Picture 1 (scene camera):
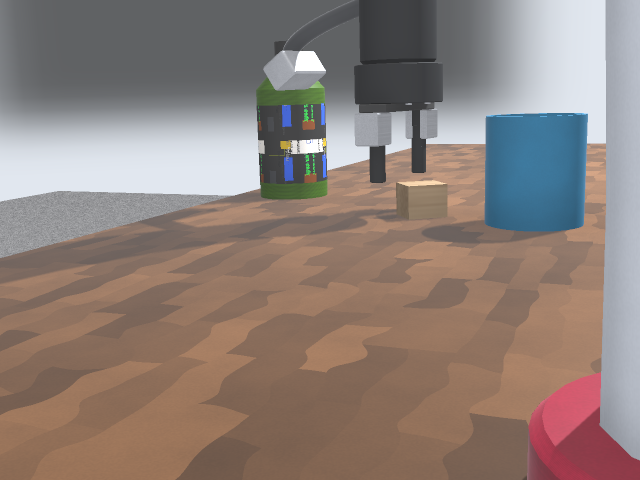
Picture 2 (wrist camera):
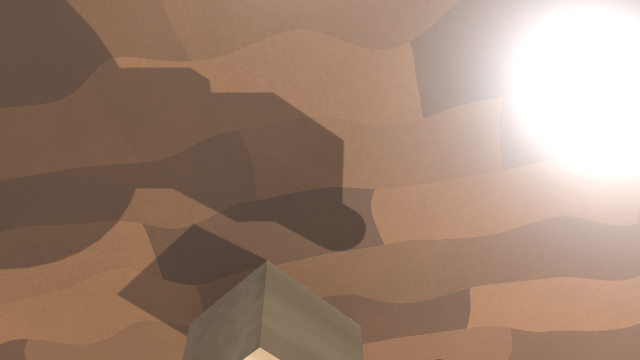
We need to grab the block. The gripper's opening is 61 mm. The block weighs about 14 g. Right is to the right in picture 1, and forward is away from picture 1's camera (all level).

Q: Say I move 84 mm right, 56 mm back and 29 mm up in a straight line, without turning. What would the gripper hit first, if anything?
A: The mug
